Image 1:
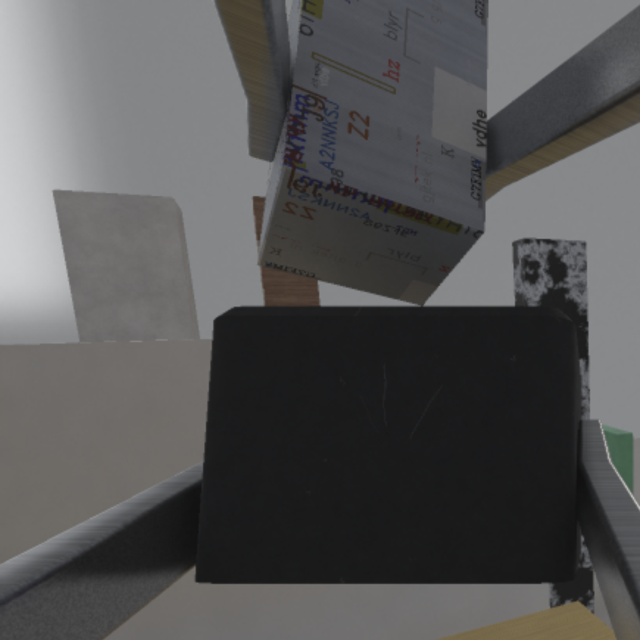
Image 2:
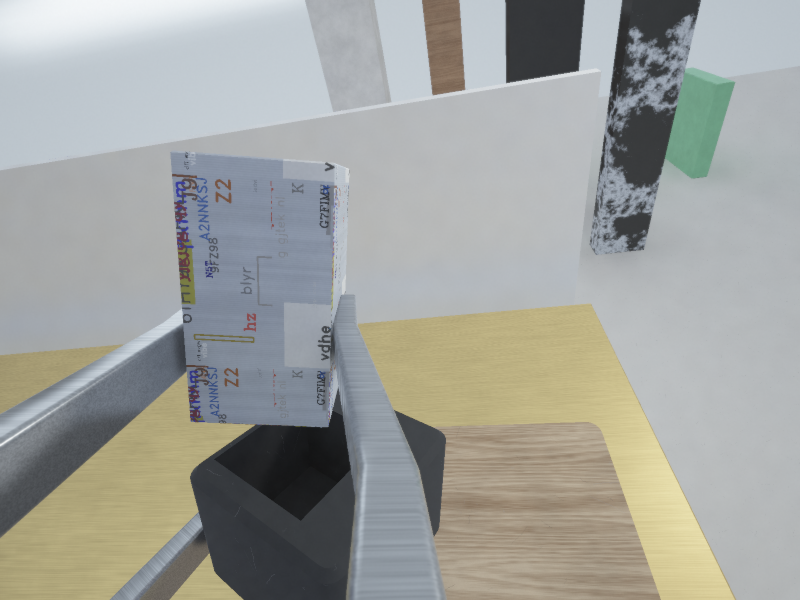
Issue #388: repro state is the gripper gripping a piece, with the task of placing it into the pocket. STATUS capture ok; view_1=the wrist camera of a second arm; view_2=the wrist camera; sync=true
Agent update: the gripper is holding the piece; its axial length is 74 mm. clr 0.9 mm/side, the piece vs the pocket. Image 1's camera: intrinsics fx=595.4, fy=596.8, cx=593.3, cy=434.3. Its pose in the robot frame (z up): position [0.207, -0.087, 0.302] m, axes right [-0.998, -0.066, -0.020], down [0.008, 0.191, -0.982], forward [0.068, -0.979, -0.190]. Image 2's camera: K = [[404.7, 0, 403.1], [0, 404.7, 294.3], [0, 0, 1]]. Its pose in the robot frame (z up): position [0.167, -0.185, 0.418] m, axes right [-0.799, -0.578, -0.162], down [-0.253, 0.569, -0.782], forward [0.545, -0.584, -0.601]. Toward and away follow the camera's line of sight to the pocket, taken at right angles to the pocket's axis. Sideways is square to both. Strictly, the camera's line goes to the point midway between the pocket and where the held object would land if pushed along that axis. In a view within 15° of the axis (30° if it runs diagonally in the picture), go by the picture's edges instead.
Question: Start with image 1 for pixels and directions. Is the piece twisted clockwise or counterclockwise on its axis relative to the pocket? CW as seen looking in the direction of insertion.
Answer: counterclockwise
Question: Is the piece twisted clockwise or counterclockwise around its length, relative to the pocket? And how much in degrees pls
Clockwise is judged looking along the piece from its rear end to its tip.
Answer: 35 deg counterclockwise
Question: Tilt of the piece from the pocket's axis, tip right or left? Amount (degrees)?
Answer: 1 deg left
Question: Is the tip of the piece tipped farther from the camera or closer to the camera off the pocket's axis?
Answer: closer
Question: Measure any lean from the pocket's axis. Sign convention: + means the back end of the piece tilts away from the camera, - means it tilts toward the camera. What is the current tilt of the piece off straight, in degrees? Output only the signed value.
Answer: +9
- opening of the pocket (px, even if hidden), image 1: [399, 345]
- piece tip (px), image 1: [366, 250]
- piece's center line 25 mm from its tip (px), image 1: [373, 155]
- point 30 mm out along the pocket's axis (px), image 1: [403, 215]
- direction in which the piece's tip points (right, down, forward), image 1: [0.03, 0.96, -0.26]
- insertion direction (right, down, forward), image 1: [0.00, 0.99, -0.11]
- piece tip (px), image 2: [277, 392]
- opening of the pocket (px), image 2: [302, 447]
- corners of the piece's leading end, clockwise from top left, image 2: [239, 364], [341, 369], [326, 427], [192, 422]
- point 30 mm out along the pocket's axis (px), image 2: [294, 375]
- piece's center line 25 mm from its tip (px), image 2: [276, 321]
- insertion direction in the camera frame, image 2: [-0.02, 0.92, 0.40]
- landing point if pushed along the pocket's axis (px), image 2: [284, 441]
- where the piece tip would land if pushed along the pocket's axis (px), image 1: [362, 343]
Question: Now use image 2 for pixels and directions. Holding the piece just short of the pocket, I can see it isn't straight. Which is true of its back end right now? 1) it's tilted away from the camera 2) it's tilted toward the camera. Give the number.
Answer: 1
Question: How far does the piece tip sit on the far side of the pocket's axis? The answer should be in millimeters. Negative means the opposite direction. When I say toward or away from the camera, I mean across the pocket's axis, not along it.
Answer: 4.9
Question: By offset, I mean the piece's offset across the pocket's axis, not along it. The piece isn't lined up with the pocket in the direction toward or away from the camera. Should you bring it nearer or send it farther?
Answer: Nearer
